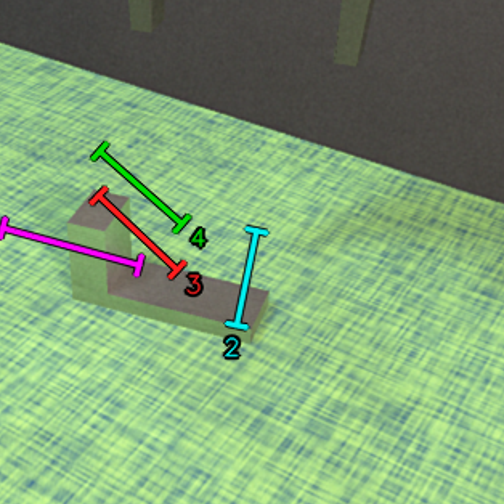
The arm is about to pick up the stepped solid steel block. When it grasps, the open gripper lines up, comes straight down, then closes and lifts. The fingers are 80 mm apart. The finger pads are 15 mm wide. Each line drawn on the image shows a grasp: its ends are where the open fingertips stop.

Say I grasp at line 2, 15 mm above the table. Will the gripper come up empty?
Yes.
